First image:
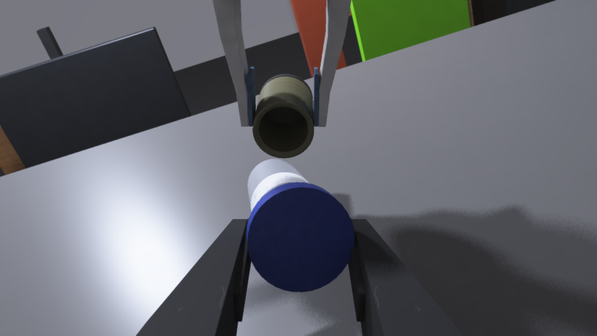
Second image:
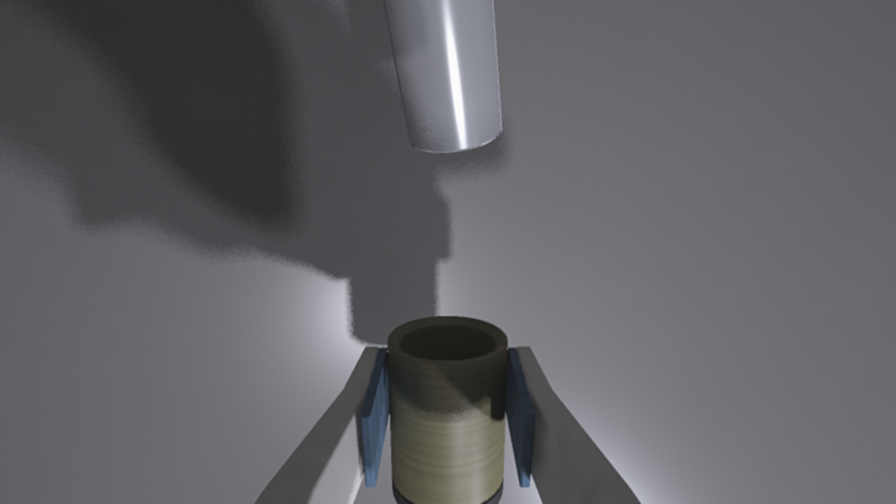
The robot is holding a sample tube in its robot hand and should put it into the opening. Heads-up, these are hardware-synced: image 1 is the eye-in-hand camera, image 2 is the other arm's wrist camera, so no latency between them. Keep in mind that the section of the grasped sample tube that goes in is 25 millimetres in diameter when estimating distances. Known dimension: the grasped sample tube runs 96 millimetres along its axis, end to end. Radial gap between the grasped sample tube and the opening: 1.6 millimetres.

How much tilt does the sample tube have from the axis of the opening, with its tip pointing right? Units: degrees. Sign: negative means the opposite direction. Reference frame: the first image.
-6

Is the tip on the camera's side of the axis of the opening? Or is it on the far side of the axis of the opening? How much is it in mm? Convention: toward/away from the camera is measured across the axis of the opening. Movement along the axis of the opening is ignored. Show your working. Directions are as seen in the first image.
The first image: tip at [274, 185], opening at [283, 131]
The second image: tip at [455, 136], opening at [447, 336]
Let g be the gap along the axis, d the offset away from the first image's camera, and s the offset to the right in the first image
s ≈ -2.0 mm
In the first image it looks 25.3 mm out along the axis: 0.42 g + 0.91 d + 0.01 s = 25.3
In the second image it looks 52.4 mm out along the axis: 0.92 g + 0.38 d + 0.04 s = 52.4
Solving: g = 56.3 mm, d = 1.8 mm
Answer: 1.8 mm to the far side

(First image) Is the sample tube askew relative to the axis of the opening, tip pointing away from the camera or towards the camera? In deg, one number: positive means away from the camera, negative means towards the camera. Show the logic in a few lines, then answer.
Tip at [274, 185]
50 mm back along its center line: [285, 206]
If it were straight, that would be at [267, 253]
The difference has a component of 41.1 px towards the camera
At about 2.18 px/mm, that's 41.1 / 2.18 = 18.9 mm
Its back end leans asin(18.9 / 50) = 22° that way, so its tip points away from the camera
Answer: 22
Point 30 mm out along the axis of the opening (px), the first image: [281, 156]
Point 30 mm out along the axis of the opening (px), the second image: [447, 234]
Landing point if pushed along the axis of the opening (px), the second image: [454, 333]
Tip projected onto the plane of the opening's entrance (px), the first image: [279, 134]

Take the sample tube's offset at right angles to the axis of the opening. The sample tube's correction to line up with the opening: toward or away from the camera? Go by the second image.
Toward

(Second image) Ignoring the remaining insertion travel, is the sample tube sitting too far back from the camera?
Yes.
